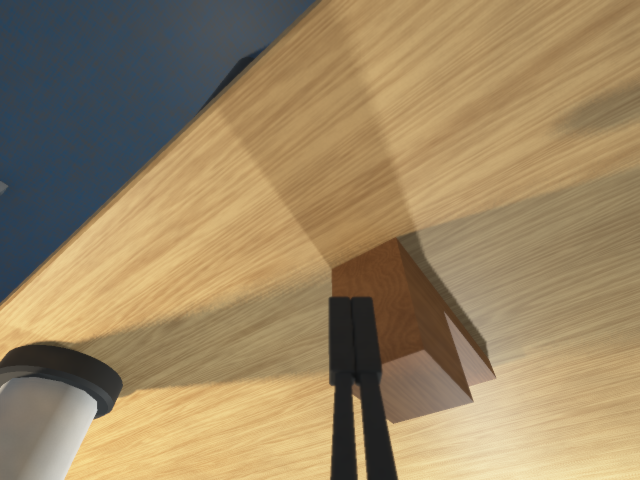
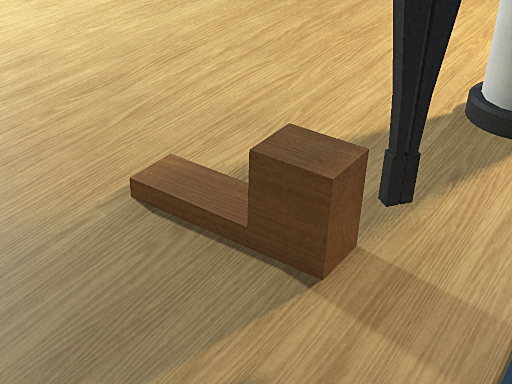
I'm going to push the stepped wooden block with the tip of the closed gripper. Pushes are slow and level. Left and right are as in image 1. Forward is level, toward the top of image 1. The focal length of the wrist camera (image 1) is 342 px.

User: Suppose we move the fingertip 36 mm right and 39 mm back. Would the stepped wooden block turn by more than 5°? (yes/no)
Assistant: yes
